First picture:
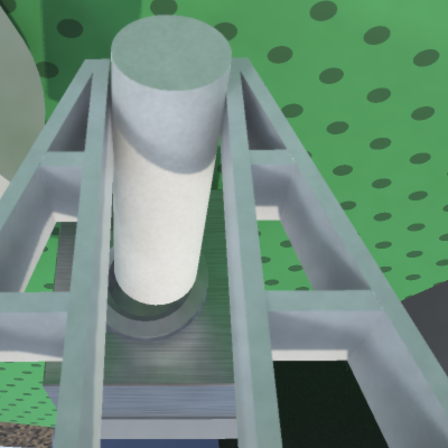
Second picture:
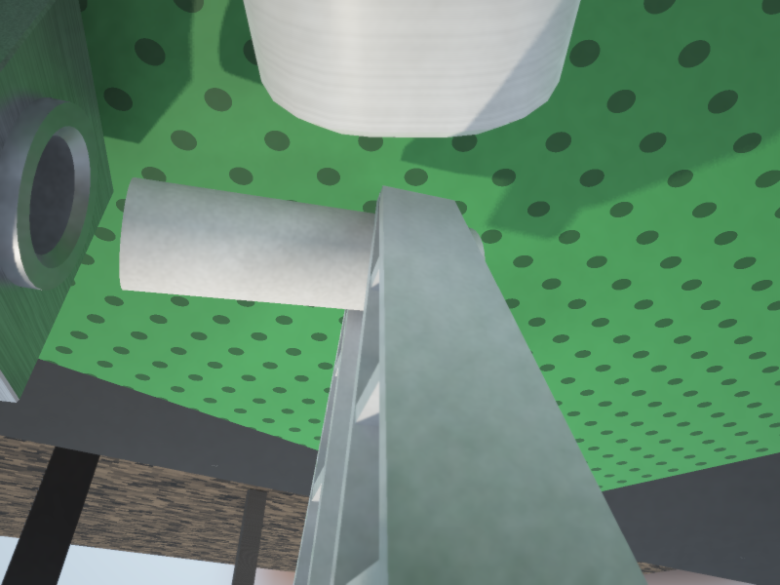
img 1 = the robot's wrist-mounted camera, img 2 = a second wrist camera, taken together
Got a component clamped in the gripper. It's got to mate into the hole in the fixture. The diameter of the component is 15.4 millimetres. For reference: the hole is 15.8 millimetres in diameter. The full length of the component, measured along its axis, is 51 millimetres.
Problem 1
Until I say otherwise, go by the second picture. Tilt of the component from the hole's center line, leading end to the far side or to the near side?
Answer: Near side
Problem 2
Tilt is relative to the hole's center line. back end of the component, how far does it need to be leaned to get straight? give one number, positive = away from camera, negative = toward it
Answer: -8°
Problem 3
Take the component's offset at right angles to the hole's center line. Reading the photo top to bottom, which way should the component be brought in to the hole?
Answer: Toward the top
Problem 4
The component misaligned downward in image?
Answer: Yes
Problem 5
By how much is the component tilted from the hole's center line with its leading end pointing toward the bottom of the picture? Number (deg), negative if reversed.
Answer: 4
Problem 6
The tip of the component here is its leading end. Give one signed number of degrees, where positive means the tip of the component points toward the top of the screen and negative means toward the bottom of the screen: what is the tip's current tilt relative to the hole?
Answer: -4
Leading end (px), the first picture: (155, 267)
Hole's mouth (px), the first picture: (146, 275)
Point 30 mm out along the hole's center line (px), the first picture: (139, 197)
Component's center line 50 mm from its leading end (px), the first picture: (171, 55)
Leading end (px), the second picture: (128, 233)
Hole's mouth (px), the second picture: (63, 198)
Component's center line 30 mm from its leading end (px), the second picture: (341, 259)
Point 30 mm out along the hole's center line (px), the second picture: (290, 240)
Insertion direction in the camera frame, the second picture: [-0.96, -0.17, -0.21]
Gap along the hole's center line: 9 mm
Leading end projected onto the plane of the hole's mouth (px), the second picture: (60, 221)
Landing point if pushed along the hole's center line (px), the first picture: (156, 285)
